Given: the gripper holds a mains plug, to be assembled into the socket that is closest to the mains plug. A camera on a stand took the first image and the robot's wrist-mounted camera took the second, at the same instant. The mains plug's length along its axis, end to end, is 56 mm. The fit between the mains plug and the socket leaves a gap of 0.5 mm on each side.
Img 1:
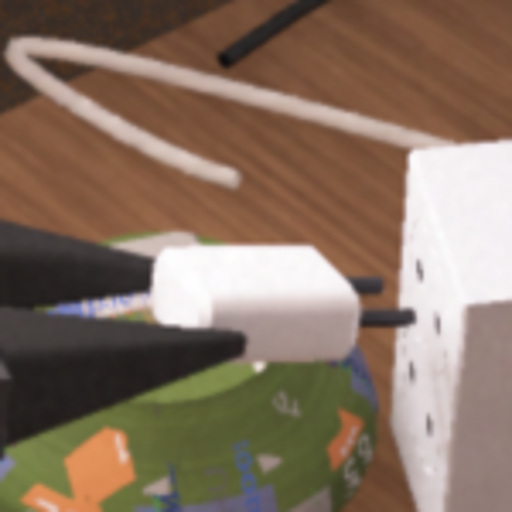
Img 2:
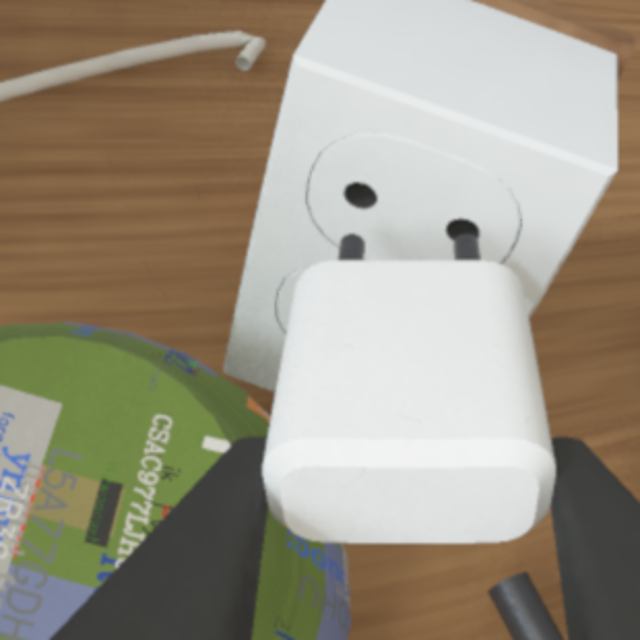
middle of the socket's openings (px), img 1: (428, 296)
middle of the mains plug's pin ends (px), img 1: (397, 301)
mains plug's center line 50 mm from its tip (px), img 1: (200, 305)
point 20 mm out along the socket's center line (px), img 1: (346, 305)
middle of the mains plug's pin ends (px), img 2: (409, 243)
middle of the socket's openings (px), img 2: (411, 213)
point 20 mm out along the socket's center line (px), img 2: (388, 295)
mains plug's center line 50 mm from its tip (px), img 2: (409, 467)
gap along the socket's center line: 0.78 cm
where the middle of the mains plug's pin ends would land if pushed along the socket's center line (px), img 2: (417, 213)
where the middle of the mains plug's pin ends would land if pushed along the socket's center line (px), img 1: (429, 297)
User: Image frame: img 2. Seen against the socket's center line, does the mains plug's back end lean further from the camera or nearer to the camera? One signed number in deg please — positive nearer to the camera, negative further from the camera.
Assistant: +12.3
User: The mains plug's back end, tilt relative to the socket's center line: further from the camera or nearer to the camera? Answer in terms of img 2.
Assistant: nearer
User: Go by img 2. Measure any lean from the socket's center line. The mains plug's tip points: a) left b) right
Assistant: a
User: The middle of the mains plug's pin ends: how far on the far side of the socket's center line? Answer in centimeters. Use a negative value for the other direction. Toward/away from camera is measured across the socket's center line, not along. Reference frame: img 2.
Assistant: -0.06
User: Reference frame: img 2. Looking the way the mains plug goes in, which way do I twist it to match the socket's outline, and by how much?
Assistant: Clockwise, 17.0°
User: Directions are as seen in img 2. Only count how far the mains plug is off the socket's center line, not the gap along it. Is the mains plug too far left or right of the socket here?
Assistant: right
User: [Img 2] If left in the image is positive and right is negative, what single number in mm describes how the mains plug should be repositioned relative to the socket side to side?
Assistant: +1.0 mm
